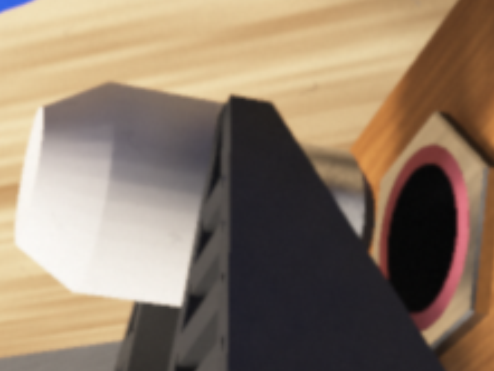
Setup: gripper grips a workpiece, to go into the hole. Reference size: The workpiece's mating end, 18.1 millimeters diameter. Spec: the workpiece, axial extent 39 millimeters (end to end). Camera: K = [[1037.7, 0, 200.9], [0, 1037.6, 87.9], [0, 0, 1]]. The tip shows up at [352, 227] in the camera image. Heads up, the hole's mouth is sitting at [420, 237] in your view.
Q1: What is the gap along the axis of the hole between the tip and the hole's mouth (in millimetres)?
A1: 9 mm
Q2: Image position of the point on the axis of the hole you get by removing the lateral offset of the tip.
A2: [352, 226]
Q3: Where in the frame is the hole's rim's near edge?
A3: [457, 243]
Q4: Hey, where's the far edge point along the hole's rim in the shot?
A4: [388, 232]
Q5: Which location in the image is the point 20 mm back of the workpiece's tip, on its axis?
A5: [194, 201]
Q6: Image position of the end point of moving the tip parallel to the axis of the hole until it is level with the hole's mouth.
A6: [420, 238]
